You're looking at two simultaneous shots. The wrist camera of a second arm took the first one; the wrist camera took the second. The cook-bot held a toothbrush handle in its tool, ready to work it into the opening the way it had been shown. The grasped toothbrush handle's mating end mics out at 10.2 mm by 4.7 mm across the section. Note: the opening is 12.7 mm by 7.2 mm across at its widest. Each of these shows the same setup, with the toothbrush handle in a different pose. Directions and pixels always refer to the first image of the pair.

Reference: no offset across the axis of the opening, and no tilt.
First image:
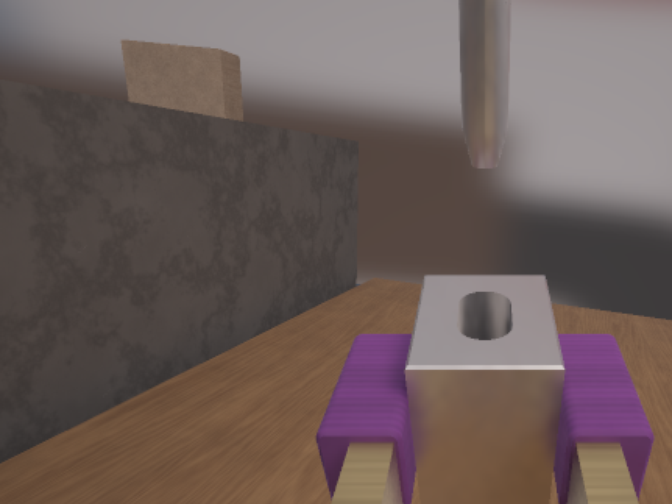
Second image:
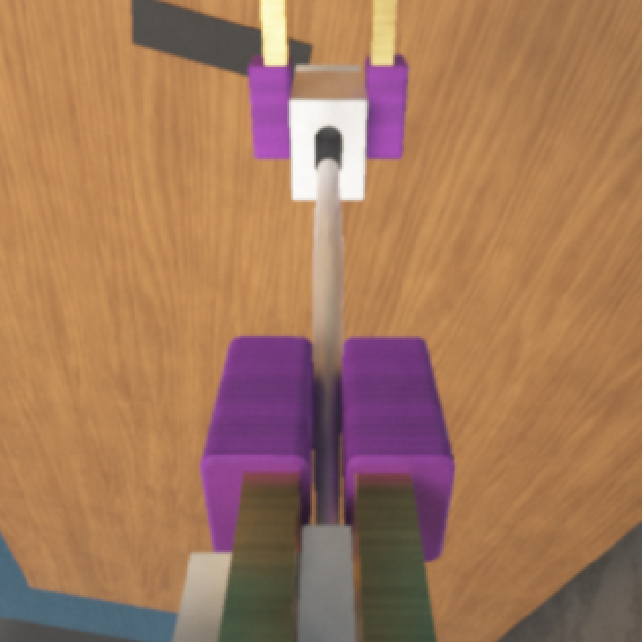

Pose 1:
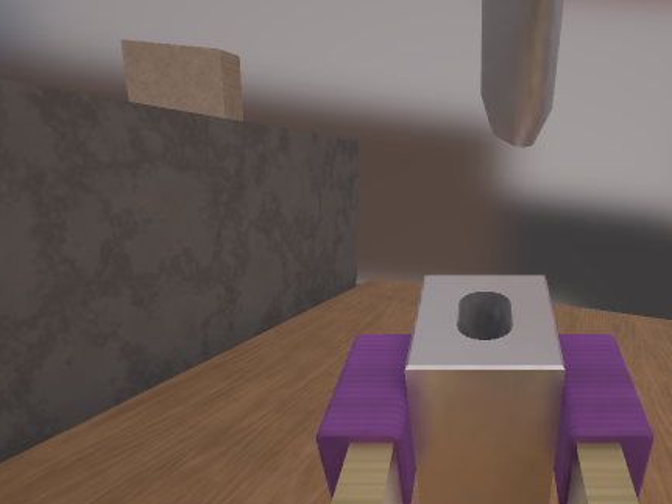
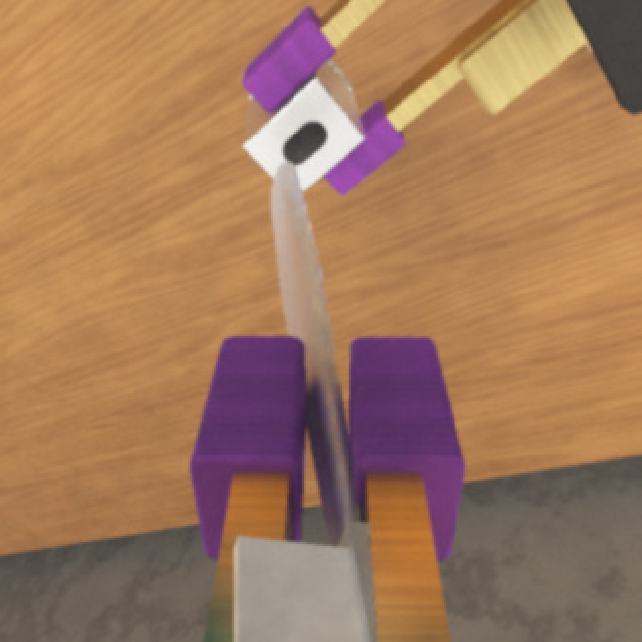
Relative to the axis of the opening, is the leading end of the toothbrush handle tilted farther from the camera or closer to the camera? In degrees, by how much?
6° farther
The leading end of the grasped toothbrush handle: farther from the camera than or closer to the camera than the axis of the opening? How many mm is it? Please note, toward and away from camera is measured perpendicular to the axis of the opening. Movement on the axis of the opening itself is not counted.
4 mm farther
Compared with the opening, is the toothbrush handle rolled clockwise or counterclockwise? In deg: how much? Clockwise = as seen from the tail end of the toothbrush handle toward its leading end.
33° counterclockwise

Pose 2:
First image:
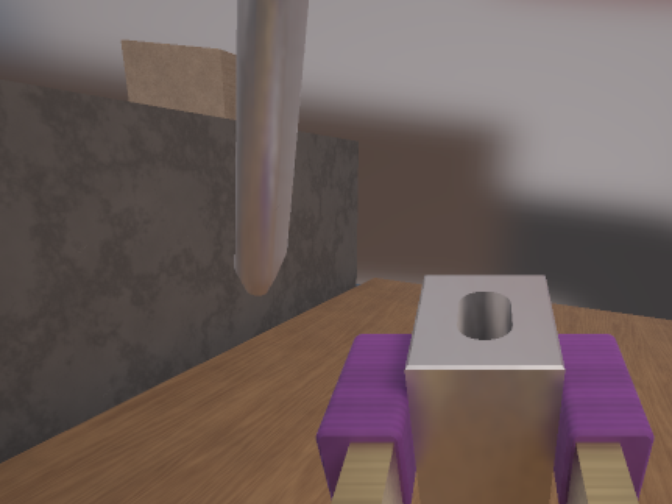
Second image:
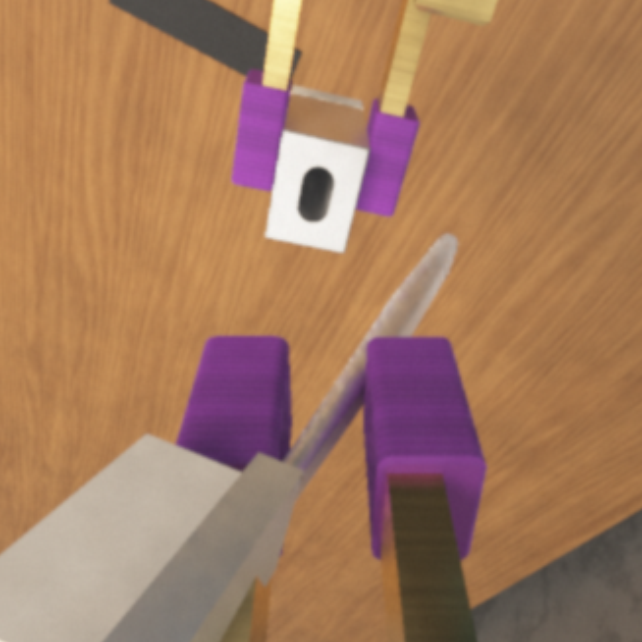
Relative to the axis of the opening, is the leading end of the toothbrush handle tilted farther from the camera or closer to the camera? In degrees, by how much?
12° farther
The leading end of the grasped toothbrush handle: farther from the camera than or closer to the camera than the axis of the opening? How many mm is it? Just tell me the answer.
14 mm farther
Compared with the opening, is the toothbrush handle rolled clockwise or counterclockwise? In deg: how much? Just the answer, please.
1° clockwise

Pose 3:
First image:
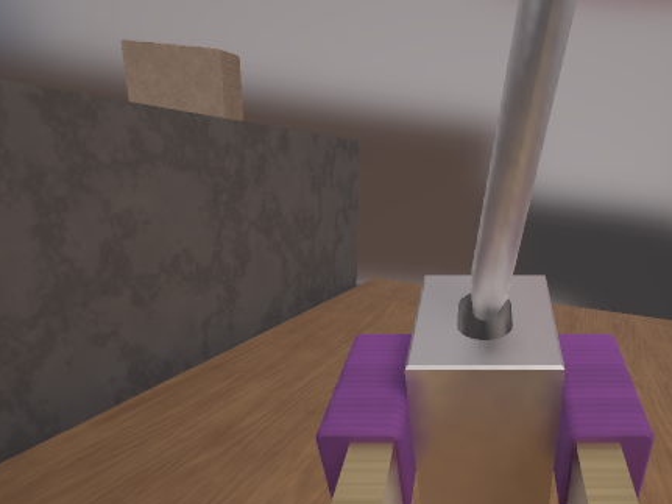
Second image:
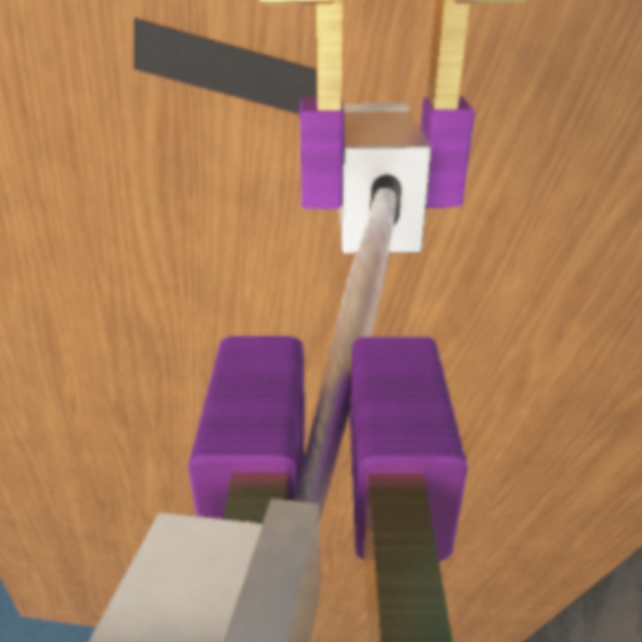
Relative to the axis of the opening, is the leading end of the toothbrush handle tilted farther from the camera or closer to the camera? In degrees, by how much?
3° farther
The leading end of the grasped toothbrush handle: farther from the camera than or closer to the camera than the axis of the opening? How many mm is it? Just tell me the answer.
1 mm farther
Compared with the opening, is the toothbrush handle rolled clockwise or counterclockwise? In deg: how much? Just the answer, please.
0°
